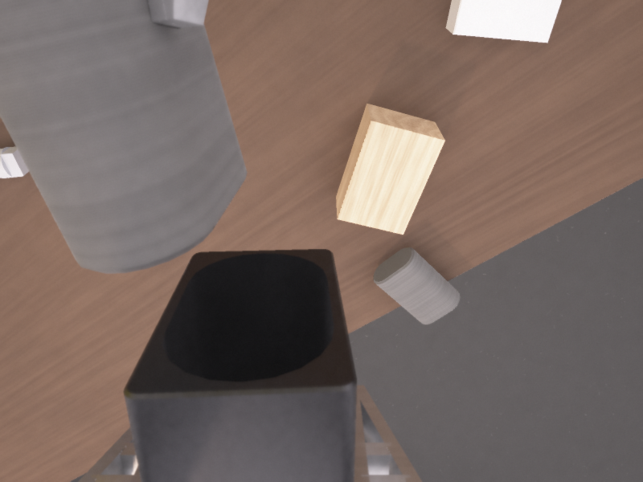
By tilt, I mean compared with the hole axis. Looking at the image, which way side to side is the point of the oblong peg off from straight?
Right
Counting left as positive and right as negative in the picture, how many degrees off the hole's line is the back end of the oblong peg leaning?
12.4°
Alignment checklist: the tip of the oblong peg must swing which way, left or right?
left
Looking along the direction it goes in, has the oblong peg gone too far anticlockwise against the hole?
No
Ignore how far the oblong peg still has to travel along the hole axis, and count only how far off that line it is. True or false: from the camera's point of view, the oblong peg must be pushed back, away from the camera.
False
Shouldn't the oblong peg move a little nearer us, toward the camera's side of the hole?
Yes
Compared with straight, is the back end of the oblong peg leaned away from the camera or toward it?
Toward the camera
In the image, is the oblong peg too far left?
Yes
